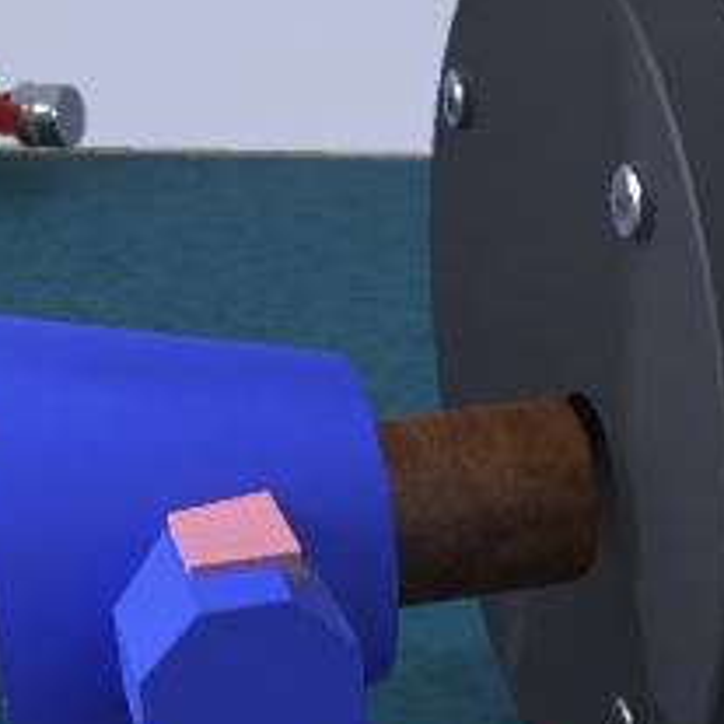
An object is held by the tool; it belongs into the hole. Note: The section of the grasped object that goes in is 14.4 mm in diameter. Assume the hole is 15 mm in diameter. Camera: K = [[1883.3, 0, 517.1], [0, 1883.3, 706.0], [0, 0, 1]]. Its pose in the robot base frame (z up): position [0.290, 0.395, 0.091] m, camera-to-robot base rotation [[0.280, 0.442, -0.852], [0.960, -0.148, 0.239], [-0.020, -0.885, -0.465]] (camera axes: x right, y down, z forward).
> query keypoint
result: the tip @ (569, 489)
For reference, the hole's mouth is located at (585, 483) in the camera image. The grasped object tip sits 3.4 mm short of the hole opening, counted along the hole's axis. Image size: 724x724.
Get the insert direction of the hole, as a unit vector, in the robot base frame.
[-0.03, 1.00, 0.00]

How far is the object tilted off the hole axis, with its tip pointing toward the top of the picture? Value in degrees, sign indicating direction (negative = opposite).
0

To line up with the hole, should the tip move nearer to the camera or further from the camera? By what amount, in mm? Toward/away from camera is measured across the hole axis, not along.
further, 6.2 mm

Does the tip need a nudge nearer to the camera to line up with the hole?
no

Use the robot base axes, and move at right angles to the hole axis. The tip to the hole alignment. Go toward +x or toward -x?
-x

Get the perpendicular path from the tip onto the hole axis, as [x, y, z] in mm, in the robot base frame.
[-5.9, -0.2, -2.0]

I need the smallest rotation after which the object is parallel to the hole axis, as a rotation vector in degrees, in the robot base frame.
[0, 0, 0]
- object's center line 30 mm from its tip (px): (186, 541)
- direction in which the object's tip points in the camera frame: [0.95, -0.16, 0.26]
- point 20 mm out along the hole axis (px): (346, 515)
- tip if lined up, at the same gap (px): (545, 488)
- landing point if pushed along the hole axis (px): (610, 484)
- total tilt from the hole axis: 0 deg
